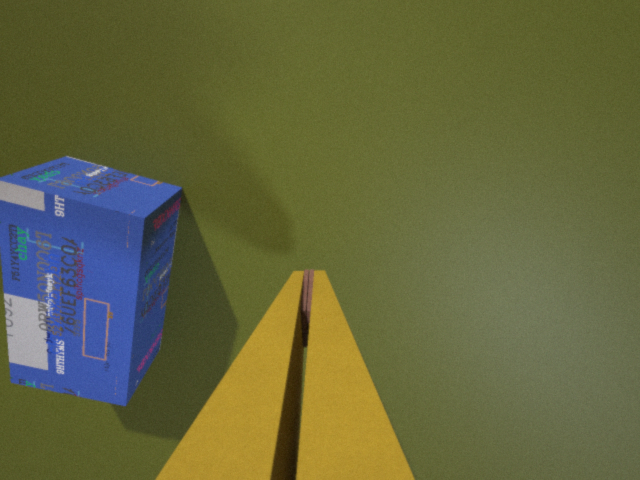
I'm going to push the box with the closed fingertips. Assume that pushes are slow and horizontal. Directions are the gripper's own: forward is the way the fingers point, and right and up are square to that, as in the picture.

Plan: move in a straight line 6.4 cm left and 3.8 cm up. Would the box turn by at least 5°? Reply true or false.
true

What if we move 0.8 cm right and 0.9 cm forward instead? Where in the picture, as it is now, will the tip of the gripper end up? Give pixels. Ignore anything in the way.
(335, 272)

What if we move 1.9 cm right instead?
(368, 285)

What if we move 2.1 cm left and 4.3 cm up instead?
(228, 156)
